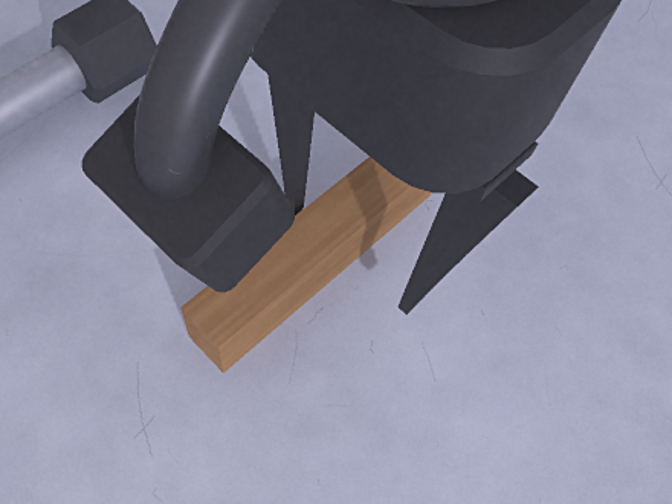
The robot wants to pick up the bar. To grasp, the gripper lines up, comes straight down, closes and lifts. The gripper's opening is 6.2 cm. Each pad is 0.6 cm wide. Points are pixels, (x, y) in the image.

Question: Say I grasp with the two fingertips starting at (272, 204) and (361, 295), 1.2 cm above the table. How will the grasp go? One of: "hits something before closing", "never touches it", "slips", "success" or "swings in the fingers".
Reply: success
